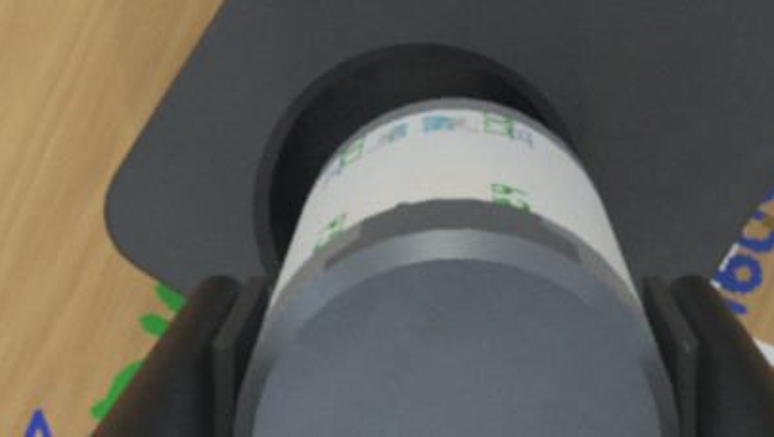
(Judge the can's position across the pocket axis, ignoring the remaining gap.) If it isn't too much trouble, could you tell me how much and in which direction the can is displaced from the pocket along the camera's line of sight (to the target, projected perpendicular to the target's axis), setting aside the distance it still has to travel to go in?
2.7 mm away from the camera
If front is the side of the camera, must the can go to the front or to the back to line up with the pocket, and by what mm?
To the front, 2.7 mm.
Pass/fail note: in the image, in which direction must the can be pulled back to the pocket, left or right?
Left
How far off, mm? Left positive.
-4.8 mm
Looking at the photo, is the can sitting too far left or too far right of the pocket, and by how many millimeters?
Too far right, 4.8 mm
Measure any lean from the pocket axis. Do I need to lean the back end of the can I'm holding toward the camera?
Yes.
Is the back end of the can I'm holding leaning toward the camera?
No.
